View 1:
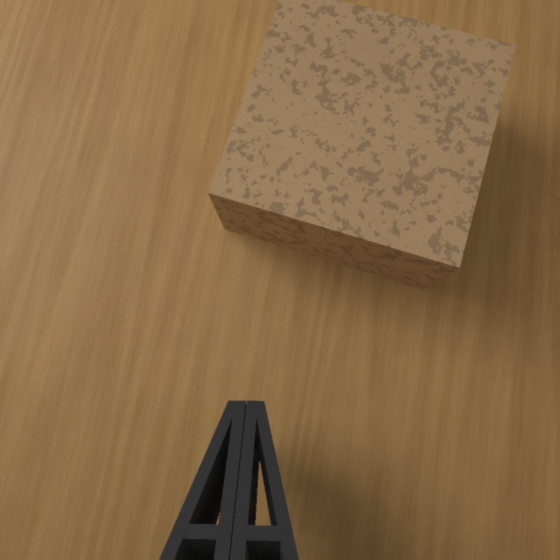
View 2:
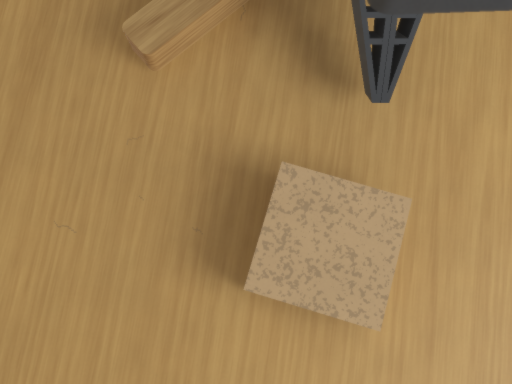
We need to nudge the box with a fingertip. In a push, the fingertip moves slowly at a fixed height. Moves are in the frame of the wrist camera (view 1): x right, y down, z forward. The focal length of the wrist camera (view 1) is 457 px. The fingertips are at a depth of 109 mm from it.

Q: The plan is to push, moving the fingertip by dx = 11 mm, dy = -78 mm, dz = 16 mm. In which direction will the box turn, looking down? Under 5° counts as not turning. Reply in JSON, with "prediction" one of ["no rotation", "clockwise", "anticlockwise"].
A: {"prediction": "clockwise"}
